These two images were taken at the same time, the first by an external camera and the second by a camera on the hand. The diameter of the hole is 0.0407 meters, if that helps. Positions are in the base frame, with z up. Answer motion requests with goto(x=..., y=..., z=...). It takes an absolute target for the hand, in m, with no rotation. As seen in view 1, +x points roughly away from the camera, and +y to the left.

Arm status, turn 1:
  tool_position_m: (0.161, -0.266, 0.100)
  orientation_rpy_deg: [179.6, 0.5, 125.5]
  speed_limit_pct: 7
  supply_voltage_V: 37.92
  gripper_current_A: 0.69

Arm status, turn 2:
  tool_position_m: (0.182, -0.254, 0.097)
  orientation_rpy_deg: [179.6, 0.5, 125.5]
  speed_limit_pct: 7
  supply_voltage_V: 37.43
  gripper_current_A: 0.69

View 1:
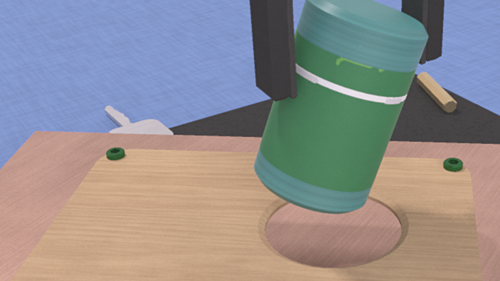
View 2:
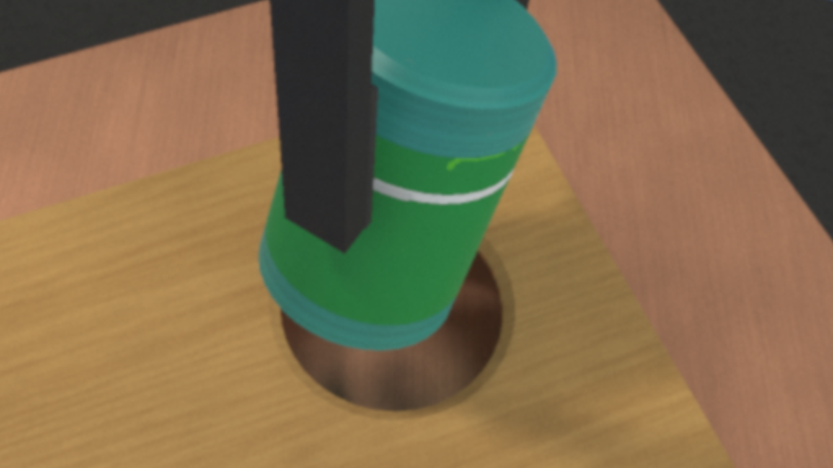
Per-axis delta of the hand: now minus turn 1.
(0.021, 0.012, -0.003)
